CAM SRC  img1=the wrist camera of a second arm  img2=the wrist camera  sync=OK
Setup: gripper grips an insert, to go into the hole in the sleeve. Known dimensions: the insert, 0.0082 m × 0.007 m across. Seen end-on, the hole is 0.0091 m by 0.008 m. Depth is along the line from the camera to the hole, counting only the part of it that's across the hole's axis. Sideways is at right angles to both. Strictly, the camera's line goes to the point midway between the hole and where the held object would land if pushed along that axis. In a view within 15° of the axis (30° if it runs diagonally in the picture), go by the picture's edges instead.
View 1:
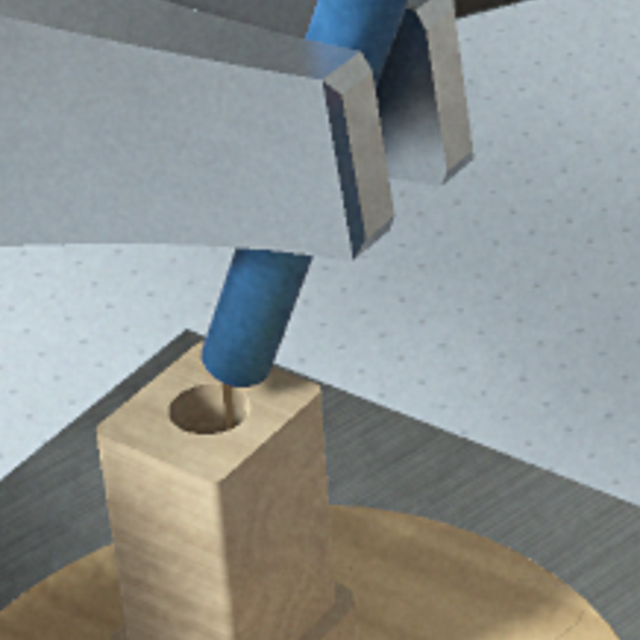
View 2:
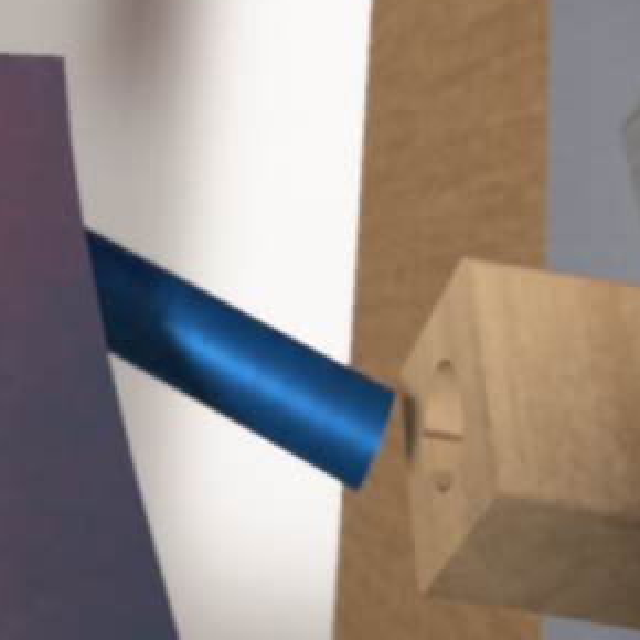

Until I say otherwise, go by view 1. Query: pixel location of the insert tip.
(236, 359)
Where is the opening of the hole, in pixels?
(209, 408)
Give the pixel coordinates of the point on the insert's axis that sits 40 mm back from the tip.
(340, 64)
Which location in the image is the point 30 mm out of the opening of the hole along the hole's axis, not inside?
(180, 144)
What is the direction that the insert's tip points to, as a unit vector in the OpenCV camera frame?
[-0.32, 0.59, 0.74]
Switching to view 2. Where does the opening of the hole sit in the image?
(443, 424)
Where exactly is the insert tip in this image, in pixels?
(376, 440)
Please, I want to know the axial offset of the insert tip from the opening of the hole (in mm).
3.3 mm
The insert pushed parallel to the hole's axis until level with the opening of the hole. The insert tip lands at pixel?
(424, 448)
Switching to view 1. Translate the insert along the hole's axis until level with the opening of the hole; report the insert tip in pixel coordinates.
(239, 386)
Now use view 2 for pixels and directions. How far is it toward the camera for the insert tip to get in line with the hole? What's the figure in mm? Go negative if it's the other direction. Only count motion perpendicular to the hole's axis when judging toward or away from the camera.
4.1
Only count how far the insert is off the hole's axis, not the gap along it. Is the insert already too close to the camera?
No
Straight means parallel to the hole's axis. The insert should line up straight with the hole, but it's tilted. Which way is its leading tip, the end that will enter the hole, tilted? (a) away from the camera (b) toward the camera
b
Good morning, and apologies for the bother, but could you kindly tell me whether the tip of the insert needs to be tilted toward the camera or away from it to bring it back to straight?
Away
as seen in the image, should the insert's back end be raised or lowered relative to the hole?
it should be lowered.
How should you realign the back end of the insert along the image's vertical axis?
Tilt it down
